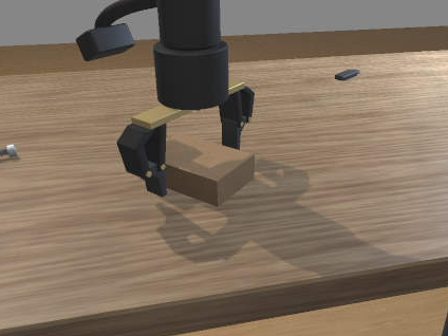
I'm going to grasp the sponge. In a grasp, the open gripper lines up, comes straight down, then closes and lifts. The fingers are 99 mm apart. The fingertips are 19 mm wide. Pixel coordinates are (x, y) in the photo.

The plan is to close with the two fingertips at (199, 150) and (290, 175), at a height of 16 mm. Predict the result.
A finger hits the sponge on the way in.
